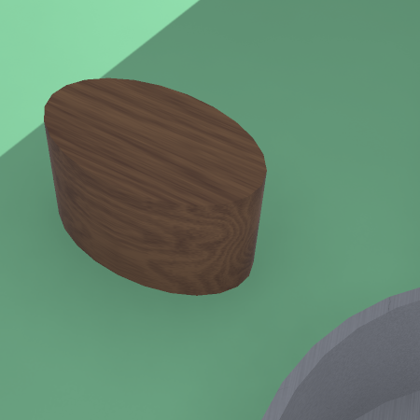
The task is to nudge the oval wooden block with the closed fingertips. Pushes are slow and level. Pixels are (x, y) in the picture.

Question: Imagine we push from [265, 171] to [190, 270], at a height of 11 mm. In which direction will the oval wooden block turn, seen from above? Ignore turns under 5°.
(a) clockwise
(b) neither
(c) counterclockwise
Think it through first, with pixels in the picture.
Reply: In the picture, it goes mostly down.
The center of mass is at [152, 186]. Projected to the push's height, it's at [152, 209].
The push's line passes right of the center of mass.
Pushing down, right of the center of mass, turns it clockwise.
Answer: a
